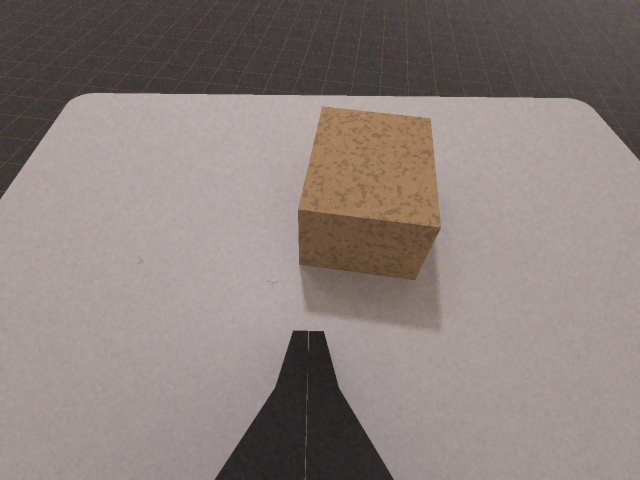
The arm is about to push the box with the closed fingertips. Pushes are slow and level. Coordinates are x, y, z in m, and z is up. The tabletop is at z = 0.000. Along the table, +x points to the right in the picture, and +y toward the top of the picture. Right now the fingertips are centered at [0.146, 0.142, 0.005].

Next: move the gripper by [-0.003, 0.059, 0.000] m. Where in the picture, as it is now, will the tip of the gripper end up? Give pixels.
[305, 222]

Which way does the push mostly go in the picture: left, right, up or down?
up

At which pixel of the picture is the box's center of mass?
[366, 189]

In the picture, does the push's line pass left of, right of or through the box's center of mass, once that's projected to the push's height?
Left of it

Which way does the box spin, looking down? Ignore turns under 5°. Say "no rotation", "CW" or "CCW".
CW

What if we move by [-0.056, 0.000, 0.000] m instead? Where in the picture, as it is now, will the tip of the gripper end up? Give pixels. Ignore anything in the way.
[163, 336]

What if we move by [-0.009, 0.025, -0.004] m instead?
[288, 287]
